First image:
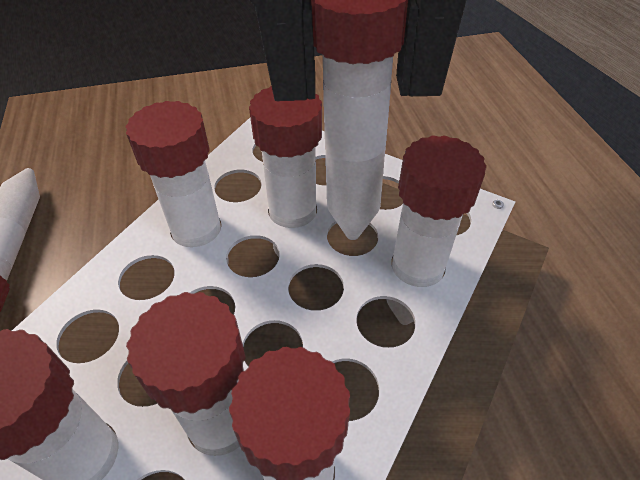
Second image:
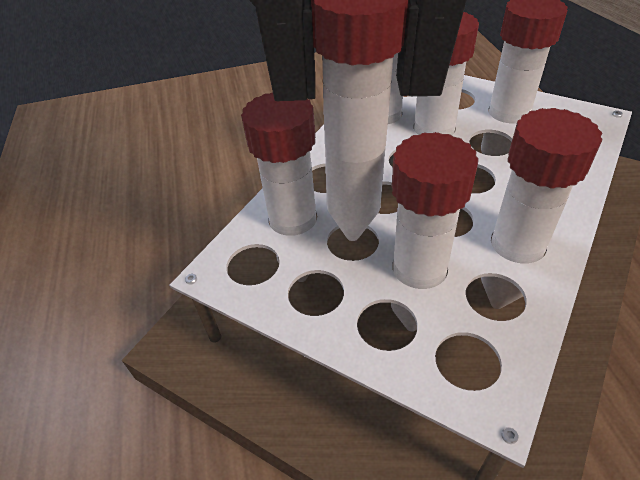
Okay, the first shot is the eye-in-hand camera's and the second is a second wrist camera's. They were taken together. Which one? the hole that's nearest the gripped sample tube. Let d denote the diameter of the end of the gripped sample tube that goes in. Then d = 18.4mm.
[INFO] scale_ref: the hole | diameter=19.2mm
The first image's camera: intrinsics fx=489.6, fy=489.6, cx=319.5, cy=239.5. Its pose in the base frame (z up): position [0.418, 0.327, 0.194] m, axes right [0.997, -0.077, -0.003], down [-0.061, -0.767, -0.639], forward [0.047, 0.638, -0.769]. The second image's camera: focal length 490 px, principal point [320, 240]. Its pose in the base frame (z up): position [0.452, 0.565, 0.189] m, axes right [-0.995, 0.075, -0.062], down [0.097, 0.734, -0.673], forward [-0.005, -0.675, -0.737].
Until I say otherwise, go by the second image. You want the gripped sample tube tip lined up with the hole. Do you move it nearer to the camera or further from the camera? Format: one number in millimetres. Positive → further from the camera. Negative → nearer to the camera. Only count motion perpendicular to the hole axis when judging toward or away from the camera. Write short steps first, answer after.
The second image: tip at [352, 236], hole at [352, 240]
The first image: tip at [352, 235], hole at [352, 235]
Let g be the gap along the axis, d the offset away from the second image's camera, and s the offset to the right in the second image
s ≈ 0.0 mm
In the second image it looks 1.6 mm out along the axis: 0.67 g + 0.74 d = 1.6
In the first image it looks 0.1 mm out along the axis: 0.65 g - 0.76 d - 0.05 s = 0.1
Solving: g = 1.3 mm, d = 1.0 mm
Final answer: -1.0

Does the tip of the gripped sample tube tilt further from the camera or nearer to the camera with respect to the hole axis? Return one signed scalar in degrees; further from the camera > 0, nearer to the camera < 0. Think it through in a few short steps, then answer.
Tip at [352, 236]
50 mm back along its center line: [355, 122]
If it were straight, that would be at [350, 120]
The difference has a component of 2.2 px nearer to the camera
At about 1.97 px/mm, that's 2.2 / 1.97 = 1.1 mm
Its back end leans asin(1.1 / 50) = 1° that way, so its tip points further from the camera
Final answer: +1

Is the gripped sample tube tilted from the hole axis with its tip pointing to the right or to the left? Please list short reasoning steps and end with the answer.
Tip at [352, 236]
50 mm back along its center line: [355, 122]
If it were straight, that would be at [350, 120]
The difference has a component of 5.1 px to the right
At about 3.42 px/mm, that's 5.1 / 3.42 = 1.5 mm
Its back end leans asin(1.5 / 50) = 2° that way, so its tip points to the left
Final answer: left
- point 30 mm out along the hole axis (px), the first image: [356, 176]
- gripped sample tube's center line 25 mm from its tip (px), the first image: [354, 185]
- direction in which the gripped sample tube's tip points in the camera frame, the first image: [0.03, 0.66, 0.75]
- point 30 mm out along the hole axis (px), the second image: [351, 178]
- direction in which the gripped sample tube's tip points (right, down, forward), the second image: [0.03, 0.66, 0.75]
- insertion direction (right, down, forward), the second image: [0.06, 0.67, 0.74]
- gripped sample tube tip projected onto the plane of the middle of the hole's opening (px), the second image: [352, 238]
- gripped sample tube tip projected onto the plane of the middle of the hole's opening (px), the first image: [352, 237]
